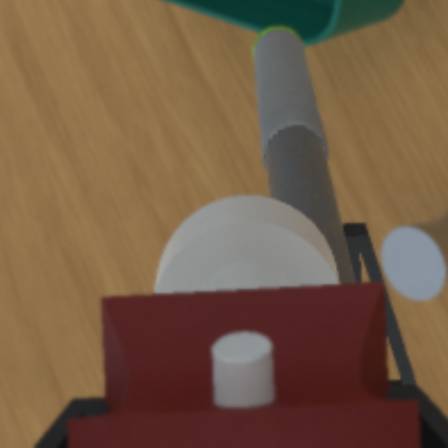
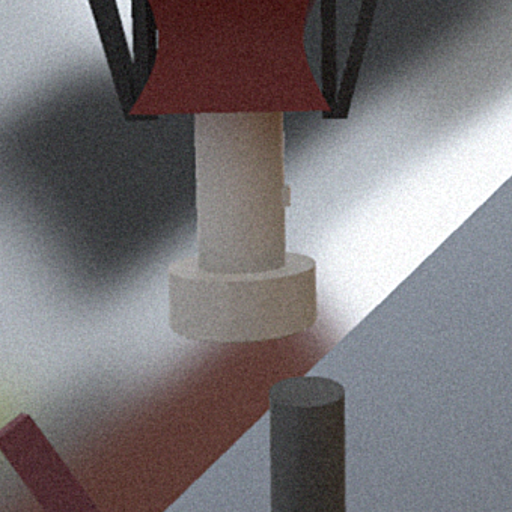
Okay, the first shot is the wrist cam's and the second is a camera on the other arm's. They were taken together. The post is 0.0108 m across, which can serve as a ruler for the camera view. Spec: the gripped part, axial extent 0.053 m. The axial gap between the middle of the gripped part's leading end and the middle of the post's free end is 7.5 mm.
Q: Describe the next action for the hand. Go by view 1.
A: Move the gripped part 0.9 cm to the right and 0.9 cm away from the viewer. Then guide it straight on.

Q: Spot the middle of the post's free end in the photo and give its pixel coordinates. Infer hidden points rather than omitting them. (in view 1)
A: (322, 321)

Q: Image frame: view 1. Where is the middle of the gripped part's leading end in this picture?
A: (247, 285)

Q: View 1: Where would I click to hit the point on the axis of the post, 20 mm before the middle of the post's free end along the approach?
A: (337, 410)

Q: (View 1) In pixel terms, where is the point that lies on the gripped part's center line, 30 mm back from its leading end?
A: (249, 421)

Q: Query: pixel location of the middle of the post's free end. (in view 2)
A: (307, 390)

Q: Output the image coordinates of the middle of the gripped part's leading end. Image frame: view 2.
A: (243, 320)

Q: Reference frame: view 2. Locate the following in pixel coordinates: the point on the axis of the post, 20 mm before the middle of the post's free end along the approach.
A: (305, 252)

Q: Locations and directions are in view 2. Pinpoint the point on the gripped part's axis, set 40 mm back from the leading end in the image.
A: (237, 60)

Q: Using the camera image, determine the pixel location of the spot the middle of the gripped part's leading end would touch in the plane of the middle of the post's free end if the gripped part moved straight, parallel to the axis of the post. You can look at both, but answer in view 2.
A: (244, 368)

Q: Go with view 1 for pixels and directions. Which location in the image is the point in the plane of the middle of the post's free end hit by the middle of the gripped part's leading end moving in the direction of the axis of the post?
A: (246, 258)
